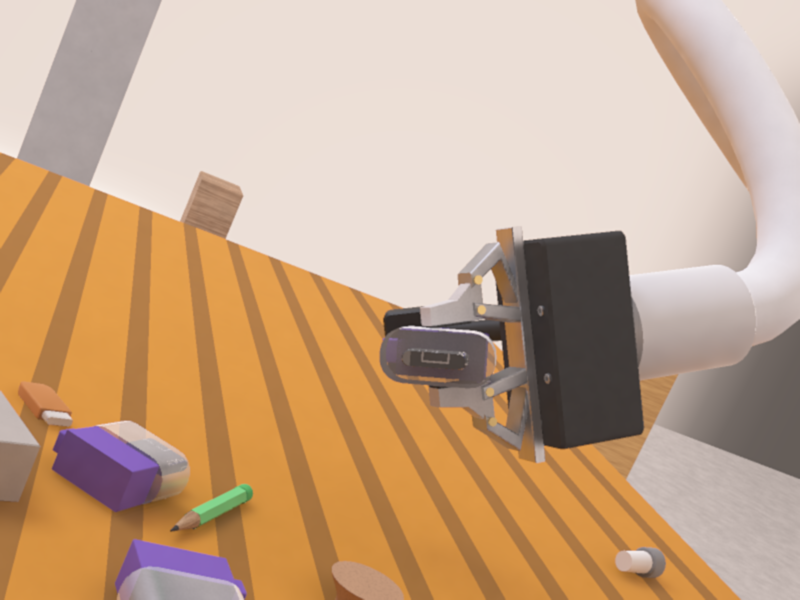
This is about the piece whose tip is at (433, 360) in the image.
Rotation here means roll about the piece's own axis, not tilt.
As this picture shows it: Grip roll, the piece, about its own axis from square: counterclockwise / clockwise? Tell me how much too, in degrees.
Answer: 9.7 degrees clockwise
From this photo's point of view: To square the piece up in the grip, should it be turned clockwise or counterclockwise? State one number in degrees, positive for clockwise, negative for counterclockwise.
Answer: -9.7
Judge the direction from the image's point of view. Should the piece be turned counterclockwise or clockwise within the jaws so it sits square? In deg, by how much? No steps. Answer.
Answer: 9.7 degrees counterclockwise
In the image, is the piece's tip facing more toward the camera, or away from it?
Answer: toward
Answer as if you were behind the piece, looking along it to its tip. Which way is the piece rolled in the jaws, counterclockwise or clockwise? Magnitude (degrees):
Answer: 9.7 degrees counterclockwise
